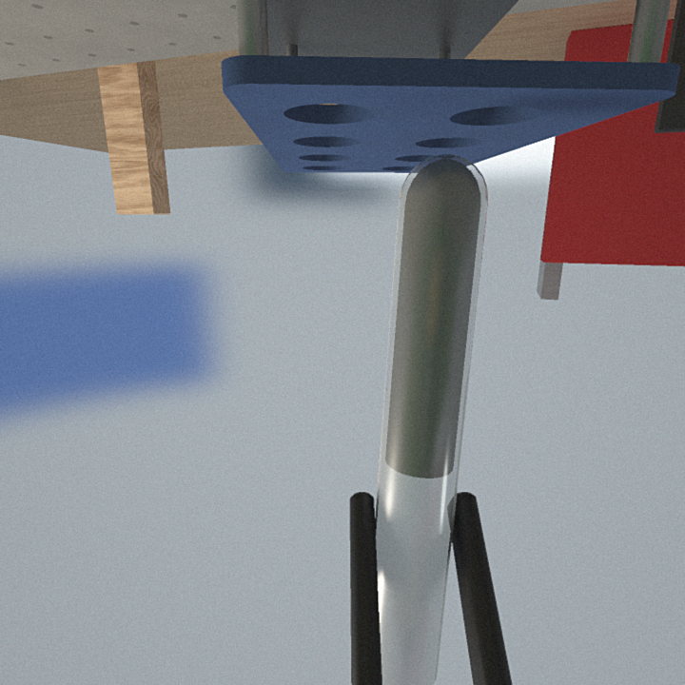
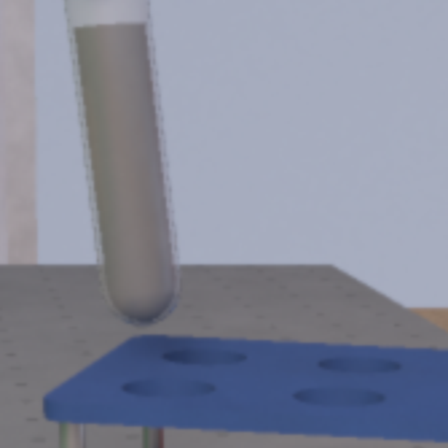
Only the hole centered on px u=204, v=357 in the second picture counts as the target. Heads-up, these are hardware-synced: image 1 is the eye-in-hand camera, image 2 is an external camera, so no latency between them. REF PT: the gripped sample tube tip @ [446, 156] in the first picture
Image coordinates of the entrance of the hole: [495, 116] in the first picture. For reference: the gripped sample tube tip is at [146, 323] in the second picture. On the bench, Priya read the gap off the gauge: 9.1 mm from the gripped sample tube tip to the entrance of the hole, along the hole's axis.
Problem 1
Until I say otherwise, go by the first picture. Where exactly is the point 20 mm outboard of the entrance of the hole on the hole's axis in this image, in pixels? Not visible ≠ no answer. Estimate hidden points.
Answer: [486, 214]
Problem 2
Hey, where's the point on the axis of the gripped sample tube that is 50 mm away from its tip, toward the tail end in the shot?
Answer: [424, 403]
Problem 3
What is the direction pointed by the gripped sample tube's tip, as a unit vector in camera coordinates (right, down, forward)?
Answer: [0.06, -0.98, -0.17]
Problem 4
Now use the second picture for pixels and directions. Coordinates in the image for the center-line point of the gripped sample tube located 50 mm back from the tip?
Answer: [117, 90]
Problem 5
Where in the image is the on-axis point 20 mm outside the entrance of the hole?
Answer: [205, 268]
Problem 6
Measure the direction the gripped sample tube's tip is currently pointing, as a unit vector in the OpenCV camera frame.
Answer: [0.06, 0.96, 0.26]
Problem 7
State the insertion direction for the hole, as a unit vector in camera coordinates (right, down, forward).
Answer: [-0.05, 0.98, 0.20]
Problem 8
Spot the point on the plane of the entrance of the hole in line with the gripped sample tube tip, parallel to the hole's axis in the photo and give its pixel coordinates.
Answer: [146, 365]
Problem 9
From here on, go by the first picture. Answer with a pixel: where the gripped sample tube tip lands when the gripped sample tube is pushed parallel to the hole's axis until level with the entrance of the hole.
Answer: [449, 104]
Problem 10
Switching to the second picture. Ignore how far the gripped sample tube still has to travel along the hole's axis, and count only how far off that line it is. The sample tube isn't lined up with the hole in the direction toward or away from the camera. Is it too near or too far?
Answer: Too near
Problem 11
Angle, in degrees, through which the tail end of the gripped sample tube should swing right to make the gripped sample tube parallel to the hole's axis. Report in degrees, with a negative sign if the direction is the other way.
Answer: 7
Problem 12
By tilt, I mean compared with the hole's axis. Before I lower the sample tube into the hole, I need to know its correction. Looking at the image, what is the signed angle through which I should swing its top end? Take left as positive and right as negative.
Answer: -7°
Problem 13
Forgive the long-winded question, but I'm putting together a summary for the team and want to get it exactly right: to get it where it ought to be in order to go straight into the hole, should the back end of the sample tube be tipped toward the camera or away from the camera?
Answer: Away
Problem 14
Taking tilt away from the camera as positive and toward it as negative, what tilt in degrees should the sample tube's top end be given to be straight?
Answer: +2°
